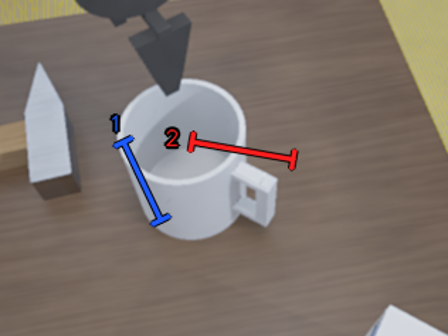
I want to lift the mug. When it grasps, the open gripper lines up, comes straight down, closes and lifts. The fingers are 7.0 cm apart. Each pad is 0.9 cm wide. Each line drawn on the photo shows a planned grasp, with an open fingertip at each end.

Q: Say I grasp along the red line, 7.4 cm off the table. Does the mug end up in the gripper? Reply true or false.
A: true
